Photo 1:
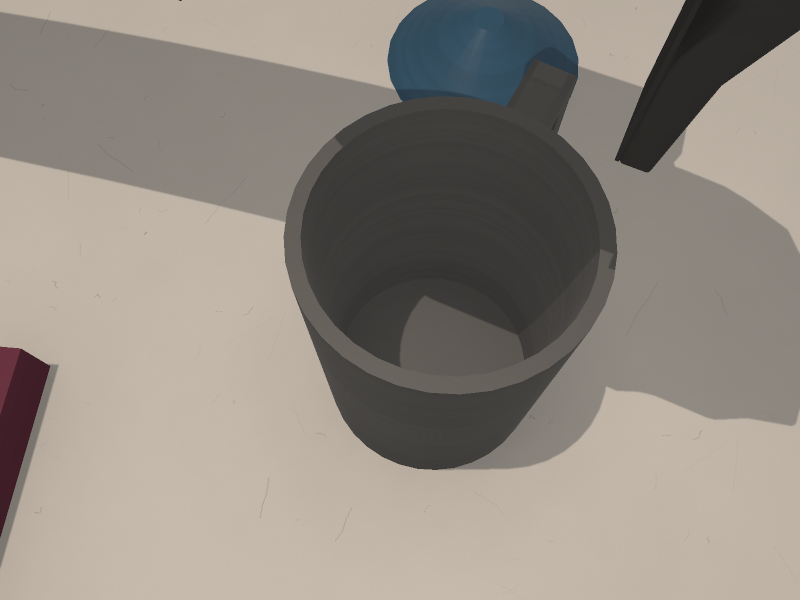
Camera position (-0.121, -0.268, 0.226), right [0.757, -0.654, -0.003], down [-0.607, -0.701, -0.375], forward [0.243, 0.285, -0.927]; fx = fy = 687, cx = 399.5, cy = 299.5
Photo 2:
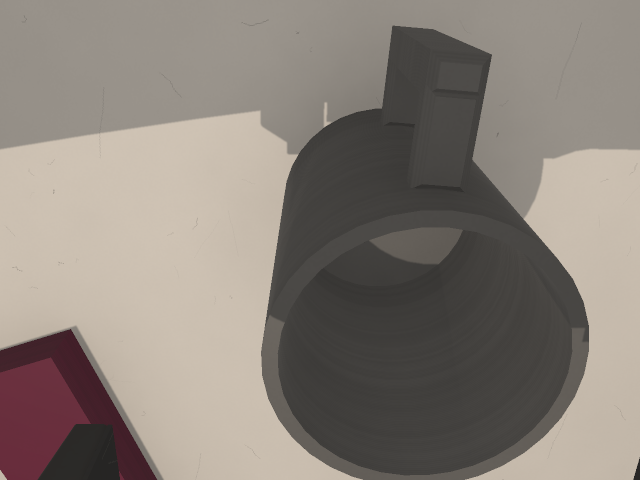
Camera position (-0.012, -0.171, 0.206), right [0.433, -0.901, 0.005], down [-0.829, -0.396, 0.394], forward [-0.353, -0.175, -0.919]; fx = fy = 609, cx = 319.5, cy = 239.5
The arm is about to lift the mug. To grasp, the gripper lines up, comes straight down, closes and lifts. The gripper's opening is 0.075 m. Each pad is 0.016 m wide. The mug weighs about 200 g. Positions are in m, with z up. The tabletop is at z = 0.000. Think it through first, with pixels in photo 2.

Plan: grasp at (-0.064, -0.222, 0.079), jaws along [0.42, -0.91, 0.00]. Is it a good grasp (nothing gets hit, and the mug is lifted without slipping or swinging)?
Open fingertips: (257, 291) and (573, 295)
Their height above the table: 0.079 m
Way in: clear.
The fingers overlap it by 0.019 m from their tips.
Width at the pads: 0.067 m
Once gripped, the pads press on it head-on.
Weight: about 200 g
Center of mass: (396, 234), 0.003 m horizontally from the middle of where it's gripped
The pads can hold that.
Answer: Yes.
